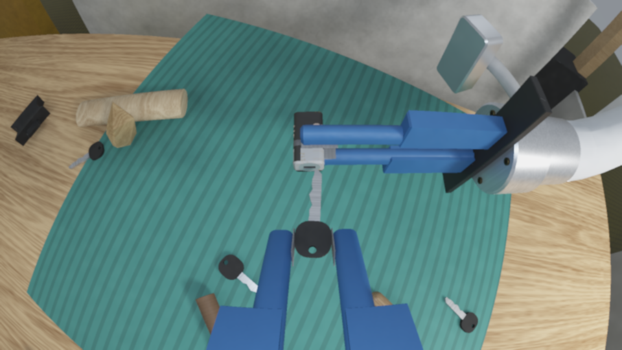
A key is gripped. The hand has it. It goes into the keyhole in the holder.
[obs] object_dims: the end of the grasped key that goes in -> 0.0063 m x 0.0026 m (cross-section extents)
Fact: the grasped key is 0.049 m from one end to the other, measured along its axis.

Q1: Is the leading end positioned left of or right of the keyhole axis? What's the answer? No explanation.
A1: Right
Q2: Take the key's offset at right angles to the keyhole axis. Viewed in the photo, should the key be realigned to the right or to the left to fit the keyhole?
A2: Left
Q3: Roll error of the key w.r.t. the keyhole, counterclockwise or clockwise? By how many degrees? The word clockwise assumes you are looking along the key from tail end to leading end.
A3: Hard to tell from this view: probably between 5 deg clockwise and 37 deg counterclockwise. A closer look or another angle would help.
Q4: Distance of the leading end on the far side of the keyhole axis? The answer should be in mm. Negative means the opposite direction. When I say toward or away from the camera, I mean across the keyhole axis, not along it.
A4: -0.3
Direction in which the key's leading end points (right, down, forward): [0.05, -0.90, 0.43]
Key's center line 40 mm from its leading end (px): [313, 240]
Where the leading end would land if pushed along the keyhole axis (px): [316, 166]
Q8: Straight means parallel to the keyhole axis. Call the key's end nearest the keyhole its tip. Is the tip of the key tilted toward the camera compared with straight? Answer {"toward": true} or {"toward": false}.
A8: {"toward": false}
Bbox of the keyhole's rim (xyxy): [303, 166, 315, 168]
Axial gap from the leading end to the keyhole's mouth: 2.2 mm
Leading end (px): [316, 170]
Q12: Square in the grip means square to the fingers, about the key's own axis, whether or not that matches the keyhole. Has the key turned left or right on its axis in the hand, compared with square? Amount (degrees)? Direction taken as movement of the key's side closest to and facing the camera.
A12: Unclear from this view: somewhere between 13 deg left and 29 deg right. I'd look again from closer, or from another side.
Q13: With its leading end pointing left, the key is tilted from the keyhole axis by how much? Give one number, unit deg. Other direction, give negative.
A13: -3
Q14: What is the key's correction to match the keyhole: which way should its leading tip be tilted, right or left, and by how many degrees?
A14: Left, 3 degrees
